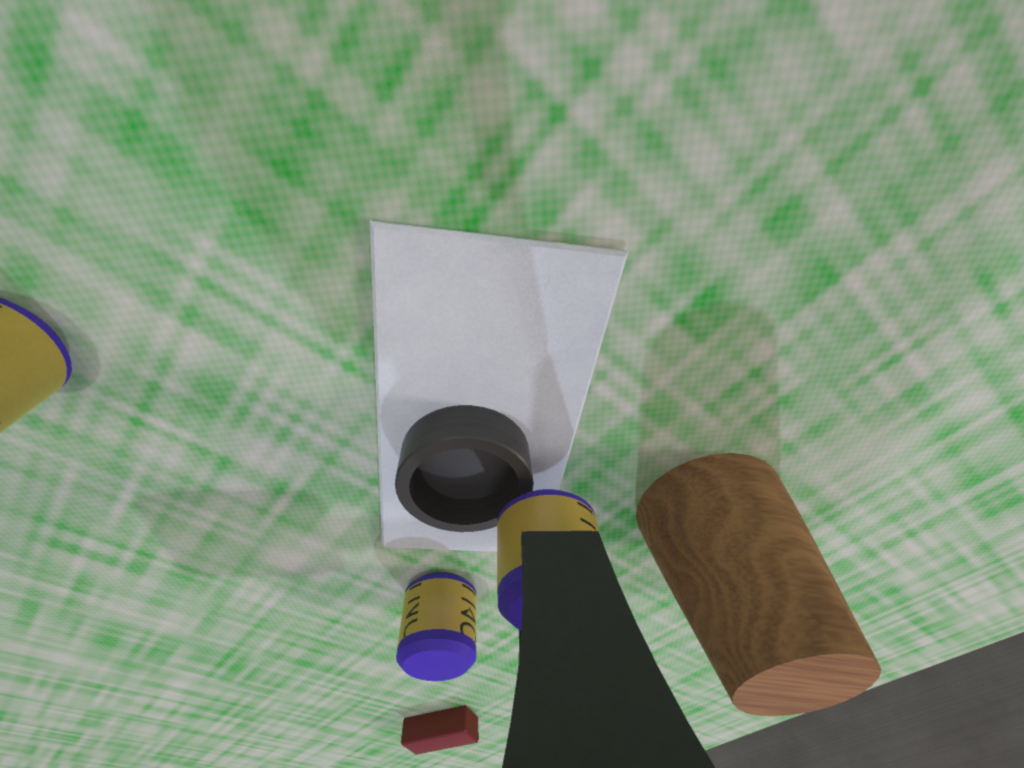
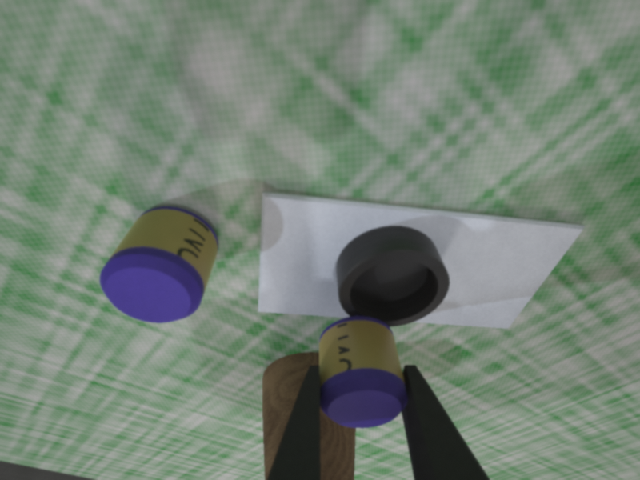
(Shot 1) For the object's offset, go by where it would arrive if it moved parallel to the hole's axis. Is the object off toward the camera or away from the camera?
away from the camera

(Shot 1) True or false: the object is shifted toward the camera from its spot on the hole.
False

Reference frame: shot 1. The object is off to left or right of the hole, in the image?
Right

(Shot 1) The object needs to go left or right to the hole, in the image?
Left

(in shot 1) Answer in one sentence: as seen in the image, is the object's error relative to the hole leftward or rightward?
Its error is rightward.

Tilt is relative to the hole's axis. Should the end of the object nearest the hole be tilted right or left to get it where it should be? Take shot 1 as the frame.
left
